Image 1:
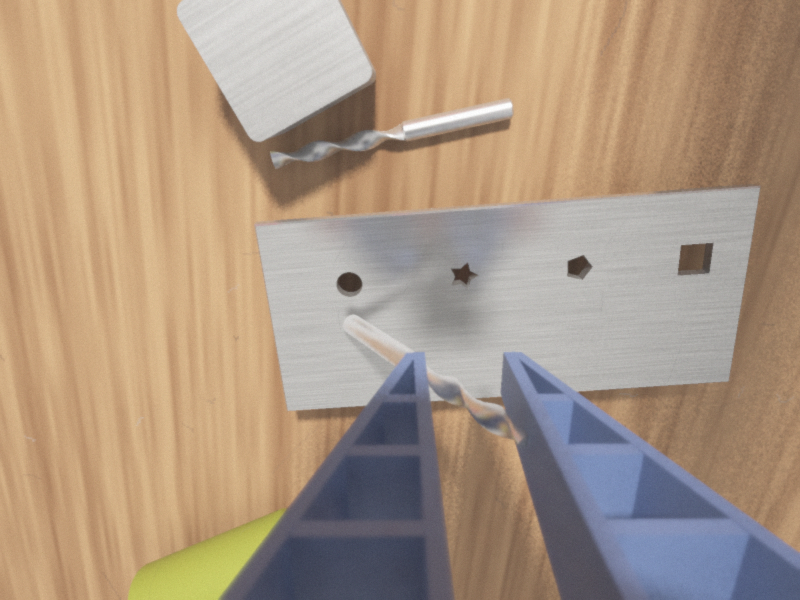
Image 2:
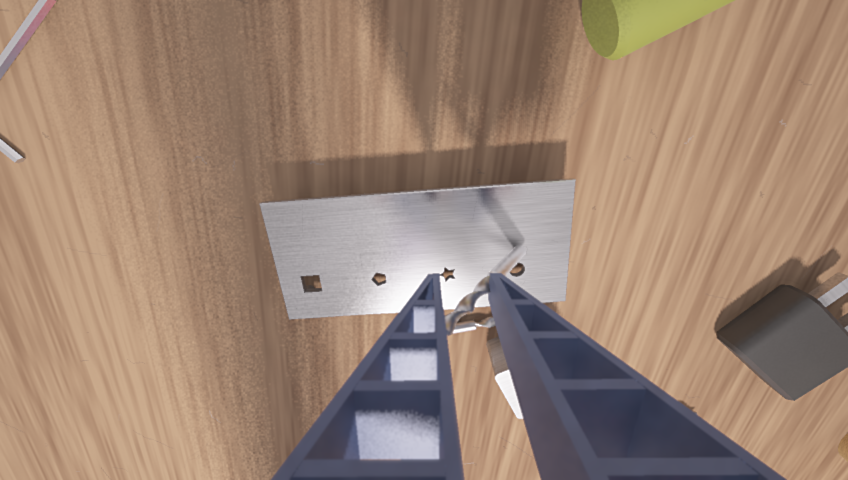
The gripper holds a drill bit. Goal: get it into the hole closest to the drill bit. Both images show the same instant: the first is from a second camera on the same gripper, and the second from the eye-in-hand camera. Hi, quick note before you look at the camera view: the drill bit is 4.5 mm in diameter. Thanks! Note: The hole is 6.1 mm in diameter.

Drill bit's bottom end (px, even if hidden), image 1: (350, 323)
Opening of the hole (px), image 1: (349, 284)
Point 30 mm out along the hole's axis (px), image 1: (335, 340)
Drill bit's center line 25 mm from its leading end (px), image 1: (412, 364)
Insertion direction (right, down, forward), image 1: [0.00, -0.36, 0.93]
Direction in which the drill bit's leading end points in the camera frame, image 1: [-0.55, -0.28, 0.78]
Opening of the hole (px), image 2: (517, 269)
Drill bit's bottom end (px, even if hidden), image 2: (520, 250)
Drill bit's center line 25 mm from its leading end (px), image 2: (493, 278)
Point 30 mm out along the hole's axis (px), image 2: (542, 314)
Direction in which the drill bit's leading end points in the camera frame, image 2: [0.55, -0.32, 0.77]
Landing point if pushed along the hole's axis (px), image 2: (518, 248)
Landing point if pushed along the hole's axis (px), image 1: (351, 319)
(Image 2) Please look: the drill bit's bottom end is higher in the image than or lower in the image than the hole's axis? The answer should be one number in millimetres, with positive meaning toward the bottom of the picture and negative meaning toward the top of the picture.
-9
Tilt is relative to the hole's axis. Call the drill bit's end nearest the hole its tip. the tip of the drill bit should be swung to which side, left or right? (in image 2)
left
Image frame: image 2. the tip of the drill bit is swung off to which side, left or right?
right
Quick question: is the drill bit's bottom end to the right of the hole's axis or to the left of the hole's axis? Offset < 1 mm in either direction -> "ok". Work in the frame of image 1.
Right
